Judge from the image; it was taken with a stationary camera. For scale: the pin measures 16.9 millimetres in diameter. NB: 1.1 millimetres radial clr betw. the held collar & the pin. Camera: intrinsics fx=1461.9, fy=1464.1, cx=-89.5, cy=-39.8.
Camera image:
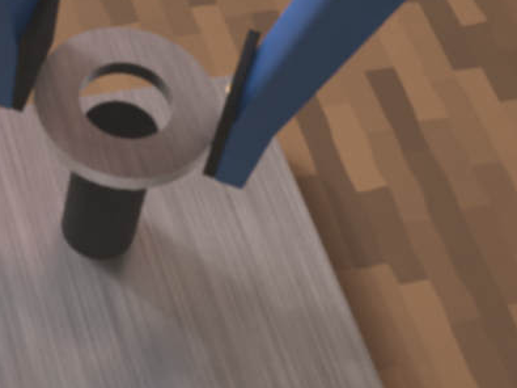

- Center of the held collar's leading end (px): (123, 111)
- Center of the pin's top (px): (119, 133)
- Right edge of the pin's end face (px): (159, 143)
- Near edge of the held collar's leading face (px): (106, 186)
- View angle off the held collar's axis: 36 degrees
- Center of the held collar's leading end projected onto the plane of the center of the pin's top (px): (118, 134)
